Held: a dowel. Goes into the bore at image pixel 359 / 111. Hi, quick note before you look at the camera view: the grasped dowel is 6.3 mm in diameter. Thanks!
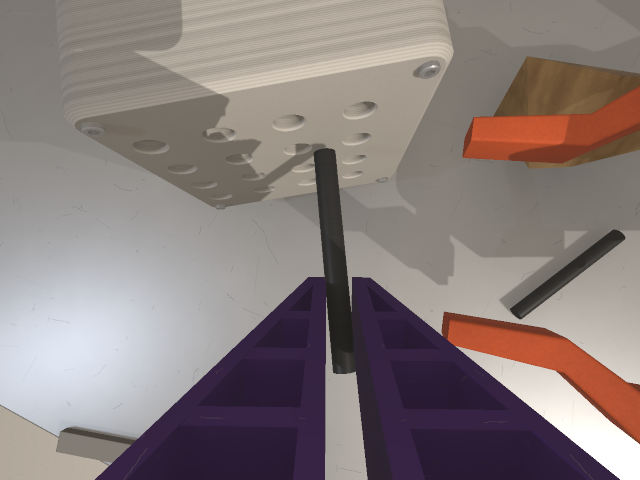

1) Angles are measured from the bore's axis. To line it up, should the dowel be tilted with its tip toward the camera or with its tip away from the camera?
Tilt it 2° with its tip toward the camera.

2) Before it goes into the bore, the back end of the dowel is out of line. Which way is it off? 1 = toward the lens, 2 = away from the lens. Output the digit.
1

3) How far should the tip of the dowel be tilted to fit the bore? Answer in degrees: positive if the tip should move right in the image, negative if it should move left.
-4°

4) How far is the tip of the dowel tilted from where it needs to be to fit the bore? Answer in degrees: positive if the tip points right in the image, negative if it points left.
+4°

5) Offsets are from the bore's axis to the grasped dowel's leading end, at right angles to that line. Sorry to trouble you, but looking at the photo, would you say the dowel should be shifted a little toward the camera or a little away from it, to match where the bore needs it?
toward

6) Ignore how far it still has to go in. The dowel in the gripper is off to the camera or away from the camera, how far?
Away from the camera, 15 mm.

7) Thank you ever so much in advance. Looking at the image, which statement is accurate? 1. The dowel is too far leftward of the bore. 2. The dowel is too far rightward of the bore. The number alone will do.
1
